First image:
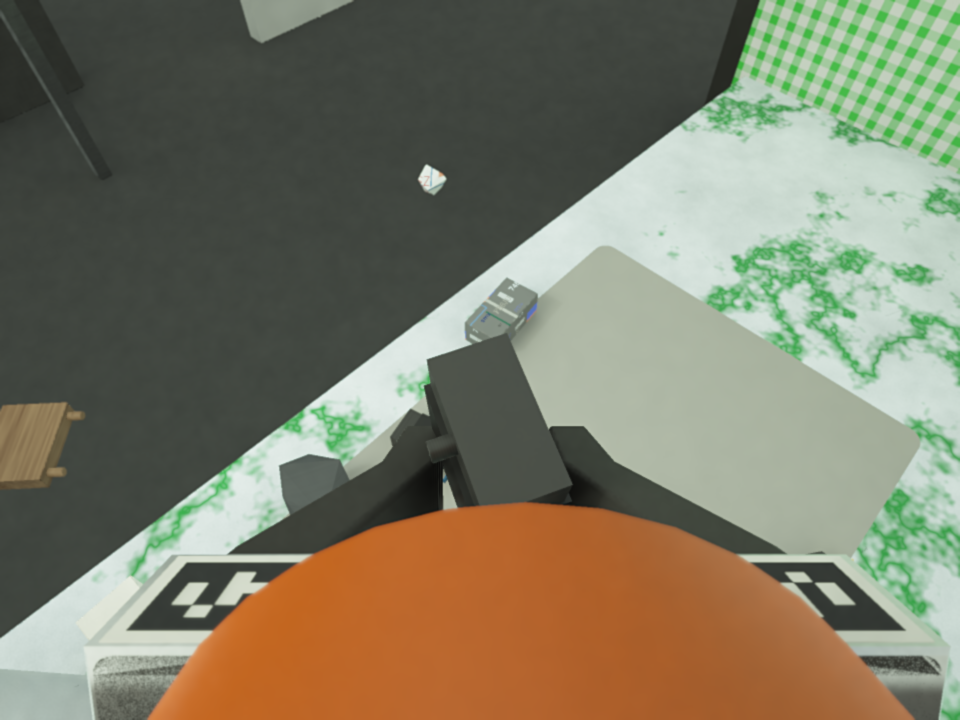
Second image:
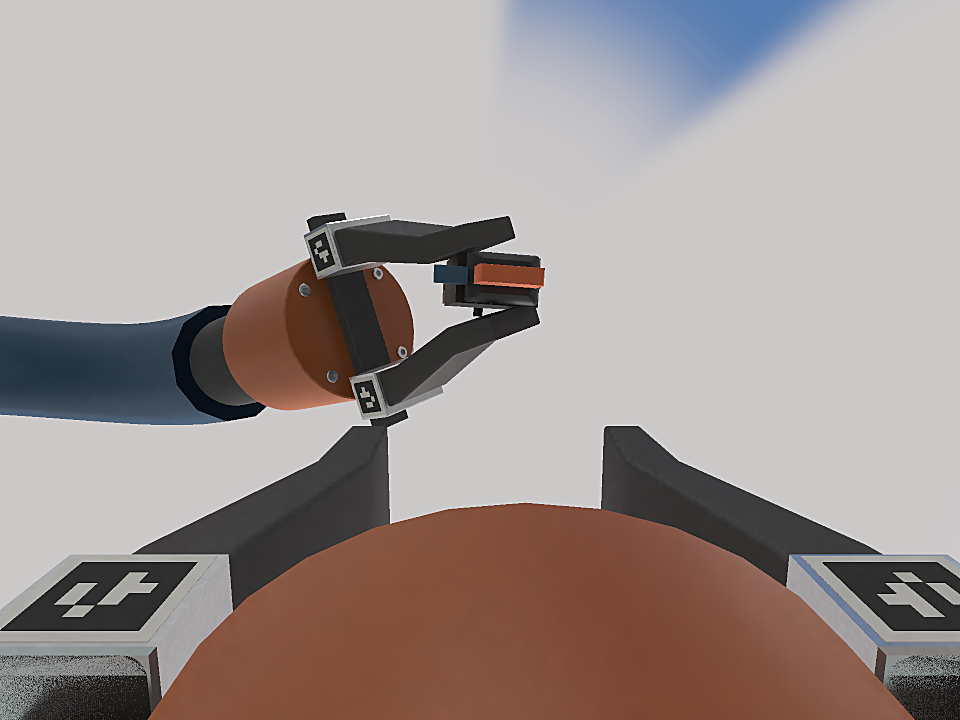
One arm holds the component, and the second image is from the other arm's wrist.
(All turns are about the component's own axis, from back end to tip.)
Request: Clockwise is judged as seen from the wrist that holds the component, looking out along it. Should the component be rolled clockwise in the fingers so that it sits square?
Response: yes
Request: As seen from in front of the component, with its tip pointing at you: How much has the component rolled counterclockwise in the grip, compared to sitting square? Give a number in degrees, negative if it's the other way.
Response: -20.1
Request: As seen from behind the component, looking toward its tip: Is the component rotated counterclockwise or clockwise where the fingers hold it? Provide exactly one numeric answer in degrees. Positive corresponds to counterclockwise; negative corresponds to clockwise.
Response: 20.1
